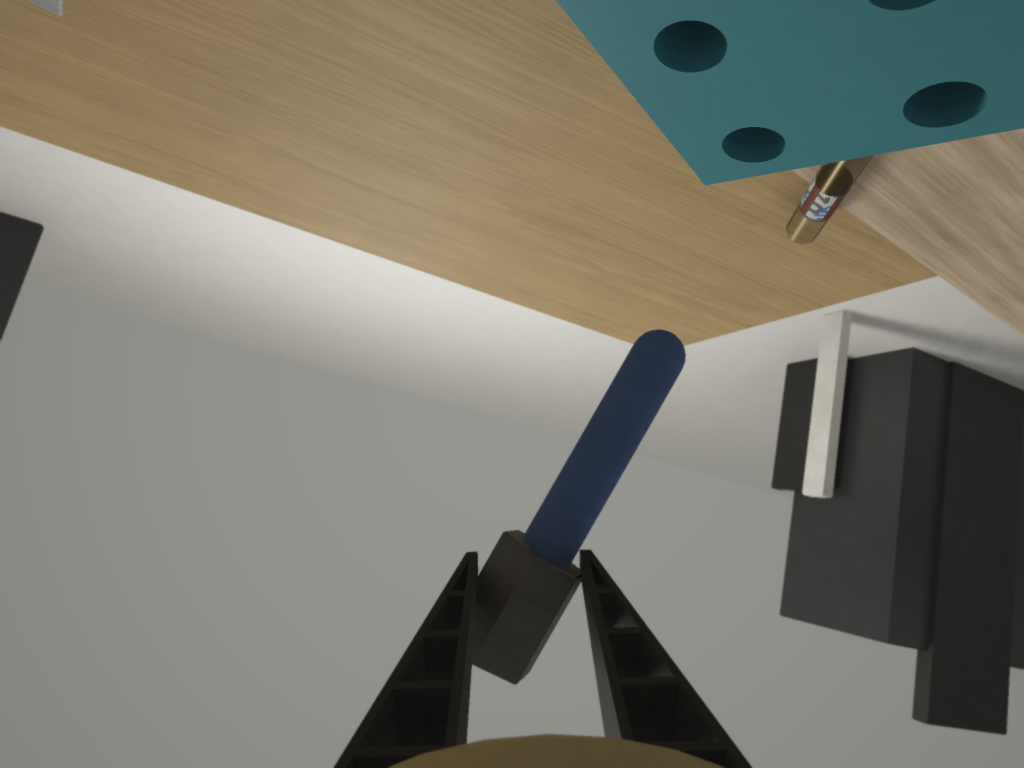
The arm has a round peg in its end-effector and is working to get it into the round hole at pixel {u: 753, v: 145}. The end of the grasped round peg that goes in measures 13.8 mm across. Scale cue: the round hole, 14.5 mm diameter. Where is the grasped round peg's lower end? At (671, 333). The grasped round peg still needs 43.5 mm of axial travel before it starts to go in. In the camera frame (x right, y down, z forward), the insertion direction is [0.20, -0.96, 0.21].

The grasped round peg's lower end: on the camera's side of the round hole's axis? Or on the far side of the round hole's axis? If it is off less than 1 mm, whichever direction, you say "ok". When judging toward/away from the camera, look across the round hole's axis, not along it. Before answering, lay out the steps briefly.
Tip at (671, 333), round hole at (753, 145)
Gap along the axis ≈ 43.5 mm
Pushed straight in, it lands at (696, 180)
Its miss has a component of 38.6 px away from the camera
Scale that way ≈ 2.24 px/mm
Offset = 38.6 / 2.24 = 17.2 mm
Final answer: far side
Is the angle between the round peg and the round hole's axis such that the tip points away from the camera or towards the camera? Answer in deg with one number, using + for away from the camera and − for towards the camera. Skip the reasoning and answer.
-6
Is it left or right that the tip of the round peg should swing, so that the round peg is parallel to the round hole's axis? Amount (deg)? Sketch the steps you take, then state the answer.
Tip at (671, 333)
50 mm back along its center line: (573, 504)
If it were straight, that would be at (638, 530)
The difference has a component of 70.5 px left
At about 4.11 px/mm, that's 70.5 / 4.11 = 17.2 mm
Its tail end leans asin(17.2 / 50) = 20° that way, so its tip points right
Final answer: left, 20 degrees
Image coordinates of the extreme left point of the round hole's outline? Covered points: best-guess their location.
(722, 143)
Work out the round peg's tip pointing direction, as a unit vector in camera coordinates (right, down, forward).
[0.50, -0.87, 0.02]
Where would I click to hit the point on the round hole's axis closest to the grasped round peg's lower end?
(727, 316)
